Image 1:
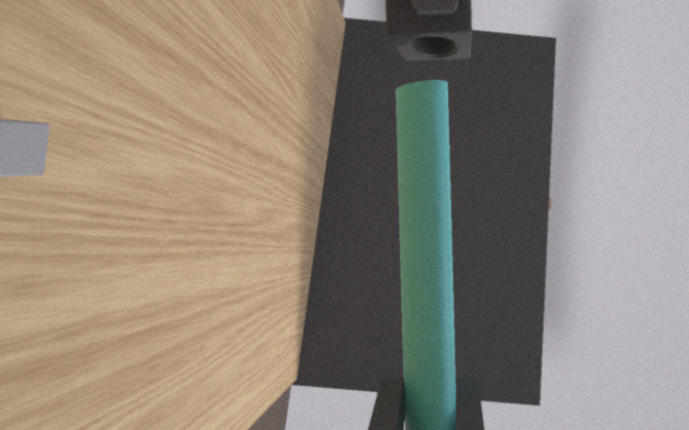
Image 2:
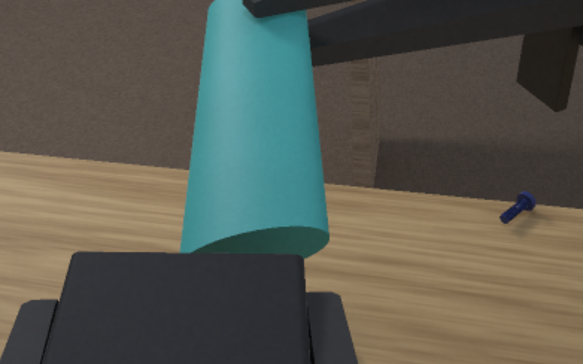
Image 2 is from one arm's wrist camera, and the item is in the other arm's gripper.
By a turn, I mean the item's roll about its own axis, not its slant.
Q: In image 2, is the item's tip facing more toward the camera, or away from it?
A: toward
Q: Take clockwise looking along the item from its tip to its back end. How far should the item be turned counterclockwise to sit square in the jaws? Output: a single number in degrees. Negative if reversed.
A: -18.6
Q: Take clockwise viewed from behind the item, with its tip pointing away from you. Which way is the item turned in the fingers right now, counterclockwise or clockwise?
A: clockwise
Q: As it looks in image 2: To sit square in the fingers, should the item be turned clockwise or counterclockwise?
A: clockwise
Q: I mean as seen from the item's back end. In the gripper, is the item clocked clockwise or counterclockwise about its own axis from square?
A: clockwise
